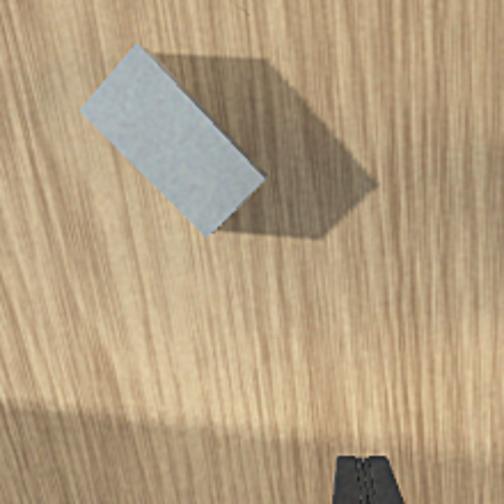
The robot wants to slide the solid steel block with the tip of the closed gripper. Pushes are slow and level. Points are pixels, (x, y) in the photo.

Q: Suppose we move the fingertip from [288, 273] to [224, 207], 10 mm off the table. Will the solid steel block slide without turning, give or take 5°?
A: Yes
